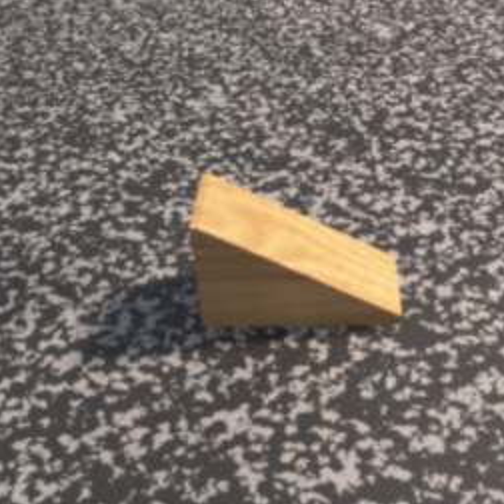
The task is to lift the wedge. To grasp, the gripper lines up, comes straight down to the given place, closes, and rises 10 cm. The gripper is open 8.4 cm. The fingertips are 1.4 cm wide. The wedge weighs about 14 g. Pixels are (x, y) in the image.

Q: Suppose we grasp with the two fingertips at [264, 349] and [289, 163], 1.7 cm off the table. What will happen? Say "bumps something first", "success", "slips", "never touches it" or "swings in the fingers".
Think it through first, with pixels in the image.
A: Way in: clear.
The fingers overlap it by 0.8 cm from their tips.
Width at the pads: 2.5 cm
Once gripped, the pads press on it head-on.
Weight: about 14 g
Center of mass: [274, 263], 0.1 cm horizontally from the middle of where it's gripped
The pads can hold that.
Answer: success
